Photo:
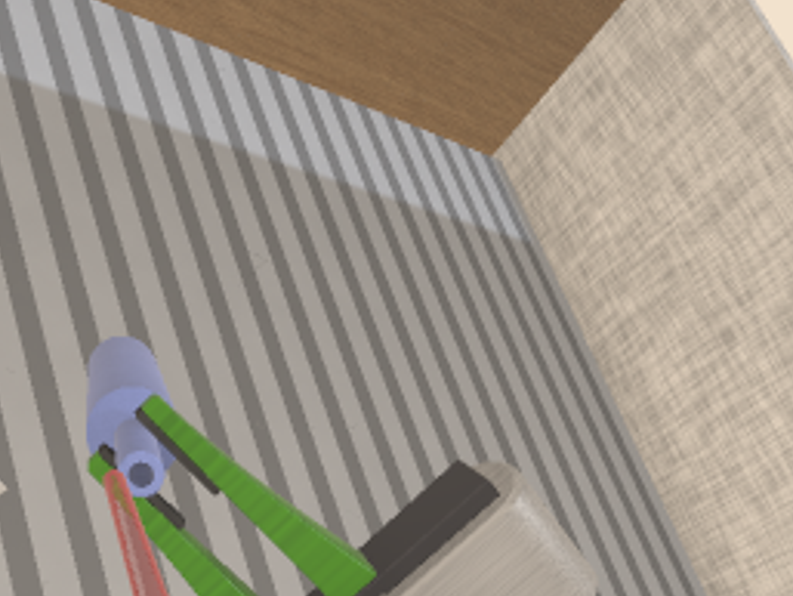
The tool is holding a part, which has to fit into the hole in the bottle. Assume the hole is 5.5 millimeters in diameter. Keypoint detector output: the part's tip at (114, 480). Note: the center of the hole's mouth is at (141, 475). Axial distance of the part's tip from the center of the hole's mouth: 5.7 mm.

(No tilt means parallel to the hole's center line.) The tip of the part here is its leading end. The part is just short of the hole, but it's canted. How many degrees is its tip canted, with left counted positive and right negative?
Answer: +4°
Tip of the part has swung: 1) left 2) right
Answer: 1
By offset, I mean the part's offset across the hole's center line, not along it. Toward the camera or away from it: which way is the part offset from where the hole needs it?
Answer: Toward
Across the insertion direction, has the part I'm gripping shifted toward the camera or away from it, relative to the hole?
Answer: It has shifted toward the camera.
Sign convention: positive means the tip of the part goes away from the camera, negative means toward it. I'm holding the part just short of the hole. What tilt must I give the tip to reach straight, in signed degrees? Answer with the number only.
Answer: -2
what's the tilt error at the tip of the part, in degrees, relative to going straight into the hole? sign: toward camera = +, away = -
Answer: -2°
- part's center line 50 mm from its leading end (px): (140, 563)
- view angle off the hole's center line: 16 degrees
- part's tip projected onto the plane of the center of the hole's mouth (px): (113, 472)
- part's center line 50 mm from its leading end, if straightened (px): (121, 575)
